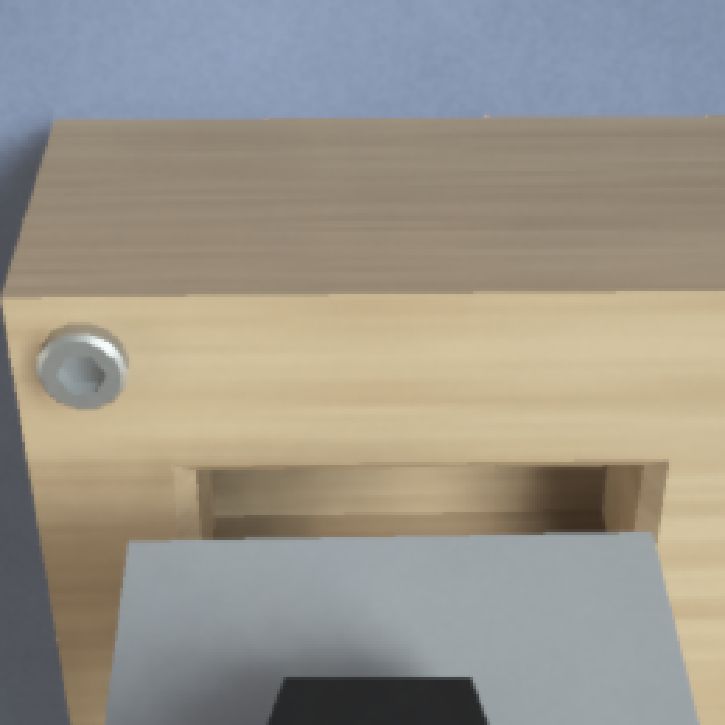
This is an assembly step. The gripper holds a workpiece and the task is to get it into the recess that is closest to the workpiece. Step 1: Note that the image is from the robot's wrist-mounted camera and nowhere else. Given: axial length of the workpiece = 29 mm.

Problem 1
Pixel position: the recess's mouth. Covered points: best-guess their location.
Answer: [419, 552]

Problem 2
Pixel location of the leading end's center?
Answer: [390, 606]

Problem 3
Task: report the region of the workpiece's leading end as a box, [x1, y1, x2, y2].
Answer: [139, 533, 640, 675]

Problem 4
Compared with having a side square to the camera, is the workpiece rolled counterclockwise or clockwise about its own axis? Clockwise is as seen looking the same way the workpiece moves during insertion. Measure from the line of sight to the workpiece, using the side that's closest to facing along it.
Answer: clockwise

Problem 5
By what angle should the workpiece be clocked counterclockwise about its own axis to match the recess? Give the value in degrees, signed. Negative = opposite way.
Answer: 0

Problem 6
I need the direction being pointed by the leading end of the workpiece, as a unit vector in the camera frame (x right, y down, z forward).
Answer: [-0.03, -0.67, 0.74]

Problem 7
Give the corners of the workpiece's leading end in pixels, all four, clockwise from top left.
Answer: [139, 542], [640, 533], [620, 665], [157, 675]

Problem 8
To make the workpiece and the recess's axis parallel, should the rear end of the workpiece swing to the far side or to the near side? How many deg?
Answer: near side, 3°

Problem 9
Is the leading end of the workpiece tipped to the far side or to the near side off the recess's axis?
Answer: near side

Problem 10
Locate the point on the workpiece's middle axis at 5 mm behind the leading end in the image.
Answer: [393, 656]

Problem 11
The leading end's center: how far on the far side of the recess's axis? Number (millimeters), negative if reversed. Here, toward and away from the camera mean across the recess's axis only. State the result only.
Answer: -9

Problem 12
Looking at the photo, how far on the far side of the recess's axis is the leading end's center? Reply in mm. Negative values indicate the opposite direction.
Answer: -9

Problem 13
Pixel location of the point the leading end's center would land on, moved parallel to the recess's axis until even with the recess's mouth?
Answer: [382, 467]

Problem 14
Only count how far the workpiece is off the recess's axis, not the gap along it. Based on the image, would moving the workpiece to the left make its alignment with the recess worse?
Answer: Yes

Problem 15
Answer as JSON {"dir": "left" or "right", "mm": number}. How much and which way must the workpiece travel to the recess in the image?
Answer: {"dir": "right", "mm": 3}
